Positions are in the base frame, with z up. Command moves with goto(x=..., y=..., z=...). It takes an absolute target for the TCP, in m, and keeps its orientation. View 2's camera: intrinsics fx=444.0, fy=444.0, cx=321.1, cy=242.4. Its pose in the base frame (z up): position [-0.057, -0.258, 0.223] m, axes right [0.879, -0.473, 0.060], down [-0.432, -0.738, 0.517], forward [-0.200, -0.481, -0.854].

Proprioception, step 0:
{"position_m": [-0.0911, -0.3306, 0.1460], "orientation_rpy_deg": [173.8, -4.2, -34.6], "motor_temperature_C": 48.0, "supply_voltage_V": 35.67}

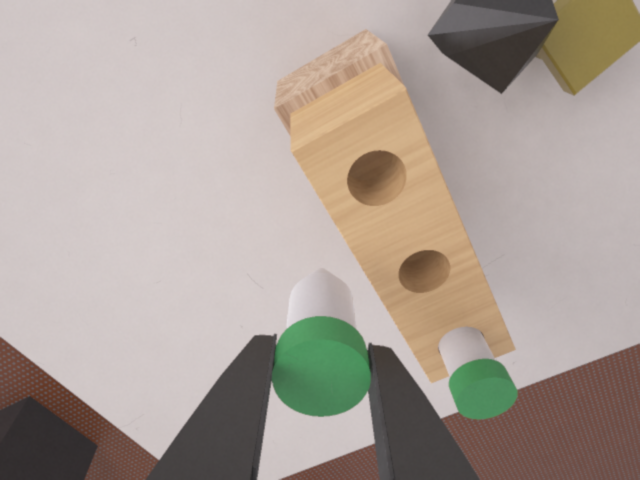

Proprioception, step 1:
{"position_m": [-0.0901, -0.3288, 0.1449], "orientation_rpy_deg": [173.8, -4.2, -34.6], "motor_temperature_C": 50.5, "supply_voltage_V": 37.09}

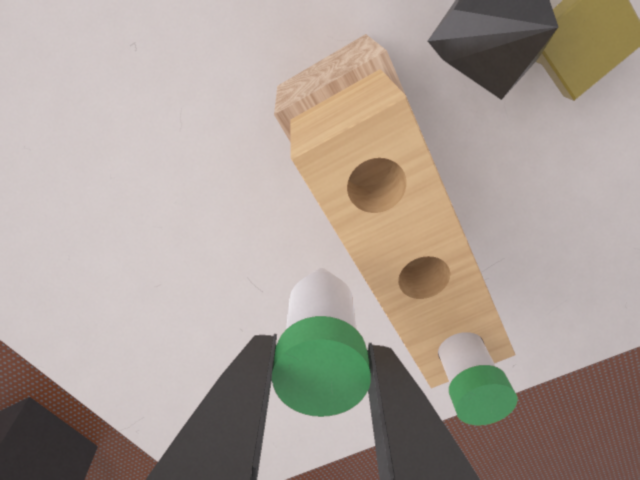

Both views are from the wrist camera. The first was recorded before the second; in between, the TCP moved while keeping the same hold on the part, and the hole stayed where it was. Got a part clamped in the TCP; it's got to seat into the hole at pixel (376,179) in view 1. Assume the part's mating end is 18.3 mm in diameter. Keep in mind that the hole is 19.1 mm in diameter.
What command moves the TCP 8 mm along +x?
goto(x=-0.0821, y=-0.3288, z=0.1449)
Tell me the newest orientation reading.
[173.8, -4.2, -34.6]
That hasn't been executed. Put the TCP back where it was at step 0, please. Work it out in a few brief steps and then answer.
Now at [-0.0901, -0.3288, 0.1449]
Move by [-0.0010, -0.0018, 0.0011]
x: -0.0901 - 0.0010 = -0.0911
y: -0.3288 - 0.0018 = -0.3306
z: 0.1449 + 0.0011 = 0.1460
Final answer: goto(x=-0.0911, y=-0.3306, z=0.1460)
